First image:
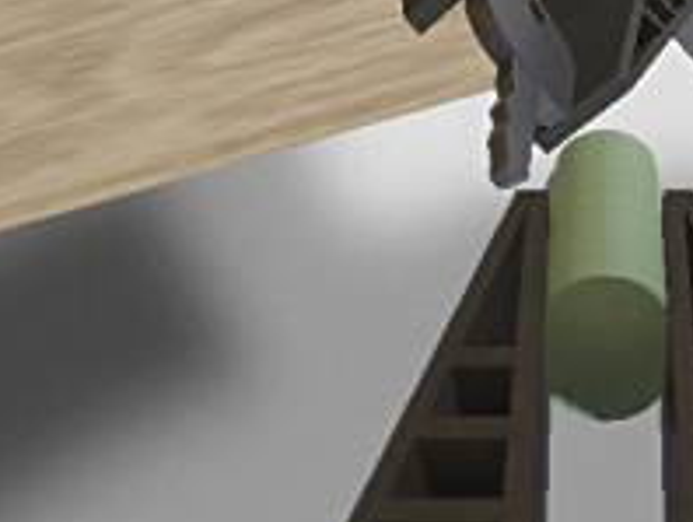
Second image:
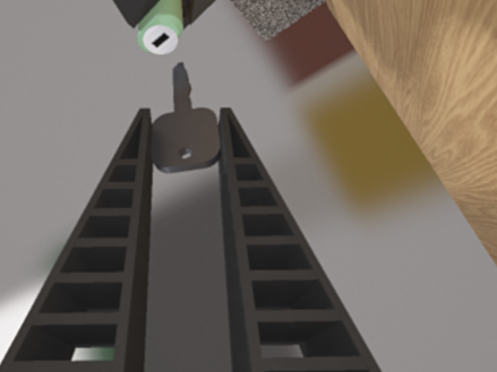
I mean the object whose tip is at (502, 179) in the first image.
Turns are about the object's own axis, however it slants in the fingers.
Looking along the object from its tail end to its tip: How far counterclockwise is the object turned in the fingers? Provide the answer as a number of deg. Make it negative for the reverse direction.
11.3
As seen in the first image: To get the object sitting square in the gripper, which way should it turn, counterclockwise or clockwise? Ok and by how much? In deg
11.3 deg counterclockwise
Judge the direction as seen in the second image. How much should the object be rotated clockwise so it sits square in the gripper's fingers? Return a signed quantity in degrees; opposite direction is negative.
11.3
